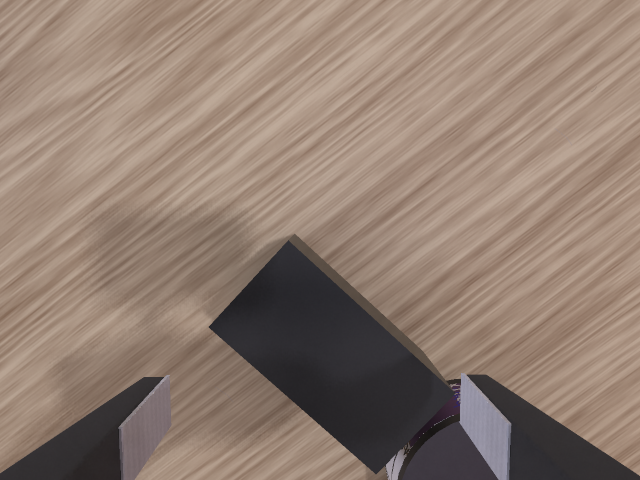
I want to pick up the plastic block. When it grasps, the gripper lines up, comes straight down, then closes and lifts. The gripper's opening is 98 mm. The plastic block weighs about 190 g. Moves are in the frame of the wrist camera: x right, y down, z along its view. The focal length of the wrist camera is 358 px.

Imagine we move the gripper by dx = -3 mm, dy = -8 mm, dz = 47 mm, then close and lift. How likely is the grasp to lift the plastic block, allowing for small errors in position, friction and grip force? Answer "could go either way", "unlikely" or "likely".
could go either way
